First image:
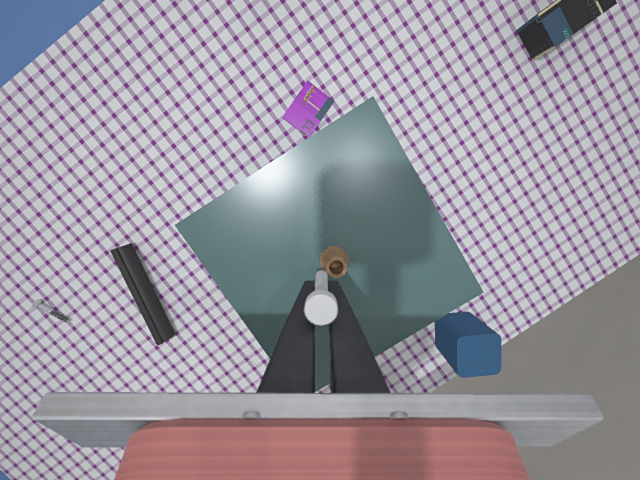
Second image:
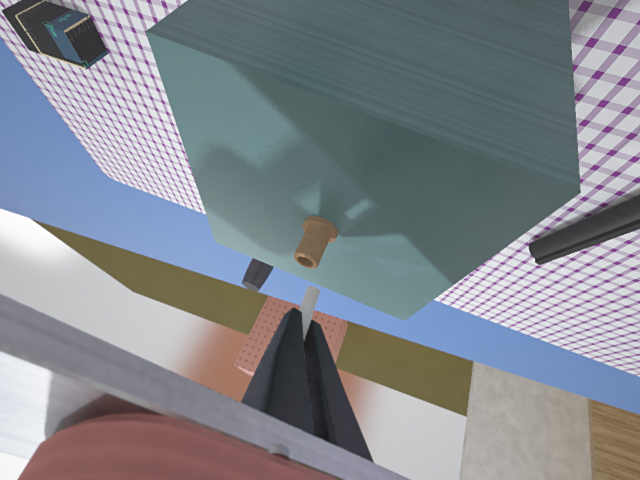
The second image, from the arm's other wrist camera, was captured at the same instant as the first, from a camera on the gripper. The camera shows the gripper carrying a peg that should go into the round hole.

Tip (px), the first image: (321, 276)
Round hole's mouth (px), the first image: (336, 267)
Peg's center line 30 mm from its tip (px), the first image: (321, 308)
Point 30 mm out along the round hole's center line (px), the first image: (343, 289)
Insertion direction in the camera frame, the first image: [-0.03, -0.16, 0.99]
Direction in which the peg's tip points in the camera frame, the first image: [0.01, -0.22, 0.97]
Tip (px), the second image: (313, 289)
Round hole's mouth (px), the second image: (305, 261)
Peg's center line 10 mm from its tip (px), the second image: (304, 316)
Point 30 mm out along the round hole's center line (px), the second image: (266, 344)
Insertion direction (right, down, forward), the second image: [0.36, -0.79, 0.49]
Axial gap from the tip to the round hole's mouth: 7.3 mm
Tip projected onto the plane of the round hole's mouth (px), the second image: (321, 271)
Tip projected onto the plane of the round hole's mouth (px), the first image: (320, 271)

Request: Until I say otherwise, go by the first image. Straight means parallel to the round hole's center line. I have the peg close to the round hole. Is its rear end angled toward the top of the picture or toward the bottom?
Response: Bottom

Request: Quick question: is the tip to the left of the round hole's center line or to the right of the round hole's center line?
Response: Left

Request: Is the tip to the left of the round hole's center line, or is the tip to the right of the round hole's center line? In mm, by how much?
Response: Left, 6.5 mm

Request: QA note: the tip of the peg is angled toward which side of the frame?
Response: Right

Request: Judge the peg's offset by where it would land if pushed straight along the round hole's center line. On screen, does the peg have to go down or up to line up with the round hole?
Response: Up

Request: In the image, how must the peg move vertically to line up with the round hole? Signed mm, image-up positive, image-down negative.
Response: +1.5 mm

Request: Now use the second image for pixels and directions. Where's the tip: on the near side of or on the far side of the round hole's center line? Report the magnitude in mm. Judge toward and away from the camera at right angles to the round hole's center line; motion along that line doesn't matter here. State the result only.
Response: Far side, 1.8 mm

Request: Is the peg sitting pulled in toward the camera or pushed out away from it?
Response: Pushed out away from the camera, 1.8 mm.
